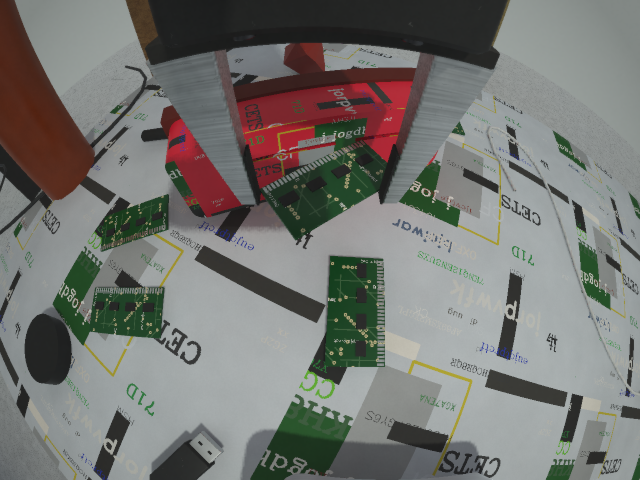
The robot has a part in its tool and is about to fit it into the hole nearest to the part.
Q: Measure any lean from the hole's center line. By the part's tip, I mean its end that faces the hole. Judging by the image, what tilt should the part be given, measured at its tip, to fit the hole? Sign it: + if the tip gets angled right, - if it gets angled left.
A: 17.4°
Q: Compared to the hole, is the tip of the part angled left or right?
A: Left.
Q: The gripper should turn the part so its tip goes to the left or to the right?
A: So the tip goes to the right.
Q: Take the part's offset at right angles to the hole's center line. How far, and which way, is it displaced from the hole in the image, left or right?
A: 14.2 mm right
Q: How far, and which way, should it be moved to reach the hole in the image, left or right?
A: 14.2 mm left
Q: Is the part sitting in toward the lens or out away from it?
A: in
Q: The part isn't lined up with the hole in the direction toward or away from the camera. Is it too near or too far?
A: Too near
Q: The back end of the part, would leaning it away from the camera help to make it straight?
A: No
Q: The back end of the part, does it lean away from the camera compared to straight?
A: Yes
